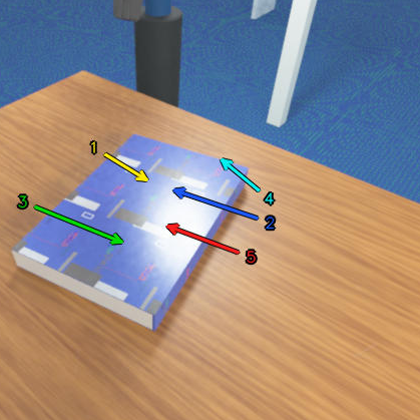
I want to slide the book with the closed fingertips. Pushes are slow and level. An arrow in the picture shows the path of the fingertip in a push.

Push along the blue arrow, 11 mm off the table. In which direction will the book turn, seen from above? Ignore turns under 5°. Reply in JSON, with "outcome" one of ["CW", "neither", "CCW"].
{"outcome": "CCW"}
